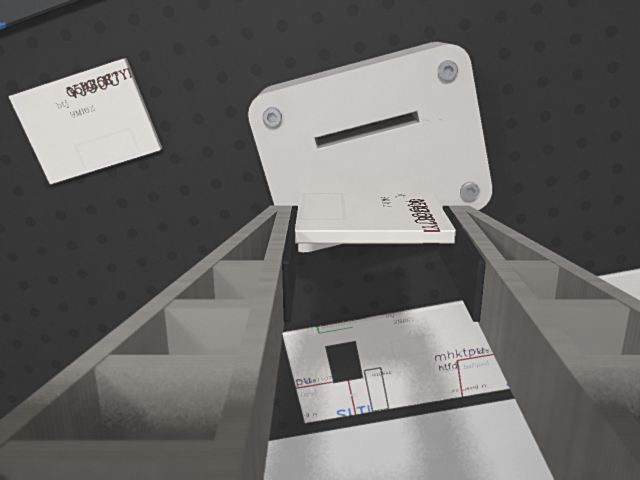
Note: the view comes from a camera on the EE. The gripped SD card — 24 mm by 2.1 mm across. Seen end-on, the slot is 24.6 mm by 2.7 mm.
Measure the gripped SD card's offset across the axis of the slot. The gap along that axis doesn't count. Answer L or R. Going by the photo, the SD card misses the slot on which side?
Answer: L

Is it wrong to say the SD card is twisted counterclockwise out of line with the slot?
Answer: Yes

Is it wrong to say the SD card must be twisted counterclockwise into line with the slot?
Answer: No

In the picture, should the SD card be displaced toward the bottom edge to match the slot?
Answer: No
